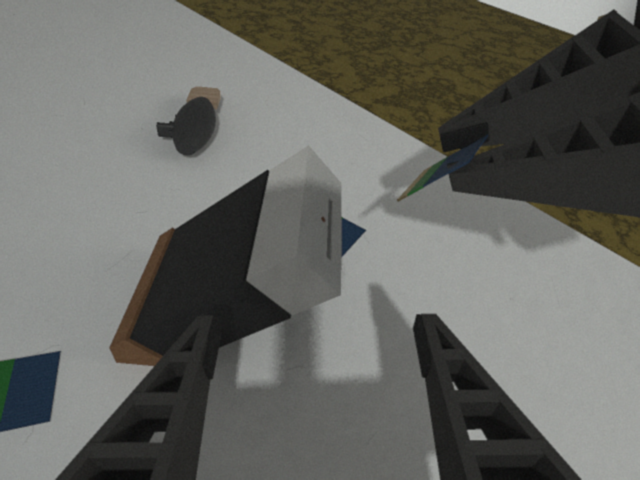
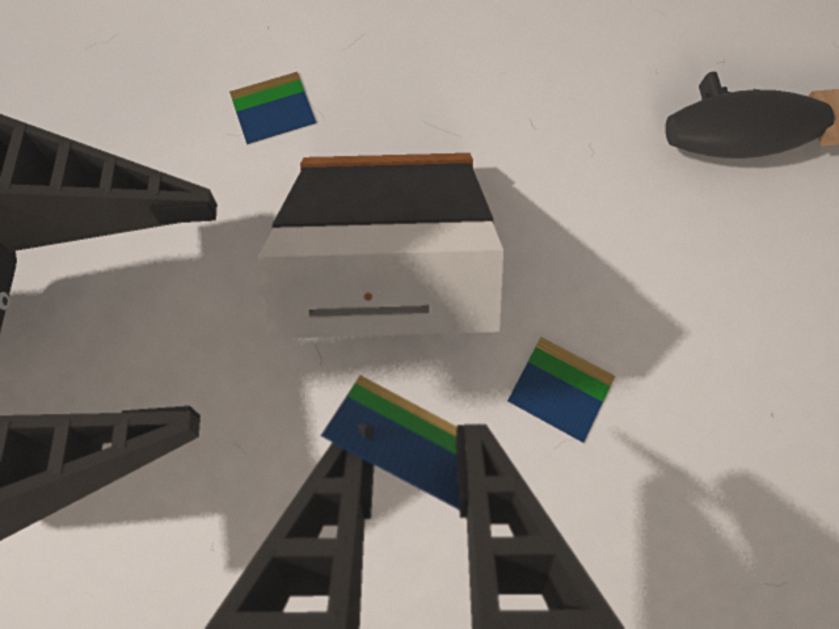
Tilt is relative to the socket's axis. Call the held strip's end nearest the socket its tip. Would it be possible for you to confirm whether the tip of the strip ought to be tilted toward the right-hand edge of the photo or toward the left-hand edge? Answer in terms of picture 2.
It ought to be tilted toward the left-hand edge.

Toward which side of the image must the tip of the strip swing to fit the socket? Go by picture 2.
Left

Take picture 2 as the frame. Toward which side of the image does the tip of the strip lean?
Right

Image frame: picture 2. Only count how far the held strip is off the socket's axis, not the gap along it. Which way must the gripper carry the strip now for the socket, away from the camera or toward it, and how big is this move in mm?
Toward the camera, 7.3 mm.

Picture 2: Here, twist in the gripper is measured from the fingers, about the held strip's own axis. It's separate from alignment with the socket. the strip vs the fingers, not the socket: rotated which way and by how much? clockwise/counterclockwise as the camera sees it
clockwise, 27°

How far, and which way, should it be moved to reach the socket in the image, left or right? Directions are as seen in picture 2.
11.3 mm left

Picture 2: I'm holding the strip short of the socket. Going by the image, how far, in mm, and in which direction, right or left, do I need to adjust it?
11.3 mm, left

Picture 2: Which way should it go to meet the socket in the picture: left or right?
Left

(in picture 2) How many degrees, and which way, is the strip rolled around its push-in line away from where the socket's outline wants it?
27° clockwise.

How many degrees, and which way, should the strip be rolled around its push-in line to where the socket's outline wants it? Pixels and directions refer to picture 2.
27° counterclockwise.

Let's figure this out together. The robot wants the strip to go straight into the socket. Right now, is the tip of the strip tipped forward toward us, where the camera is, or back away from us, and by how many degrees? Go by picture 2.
Back away from us, 10 degrees.
